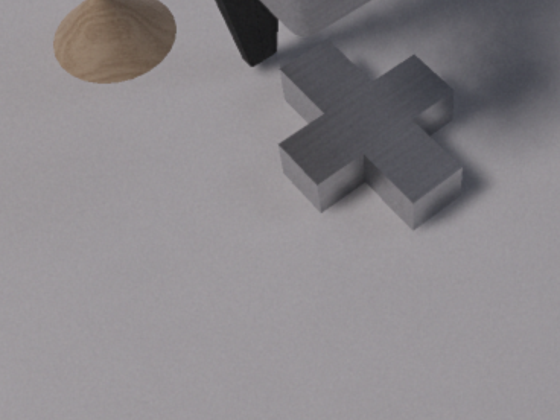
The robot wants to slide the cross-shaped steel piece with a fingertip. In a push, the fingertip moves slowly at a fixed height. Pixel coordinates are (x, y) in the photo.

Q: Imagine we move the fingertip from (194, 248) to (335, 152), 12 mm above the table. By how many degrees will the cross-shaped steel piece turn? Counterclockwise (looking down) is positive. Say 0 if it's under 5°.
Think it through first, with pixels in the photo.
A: In the photo, it goes mostly right.
The center of mass is at (368, 131).
The push's line passes through the center of mass.
Pushing right, through the center of mass, slides it with almost no turn.
Answer: 0
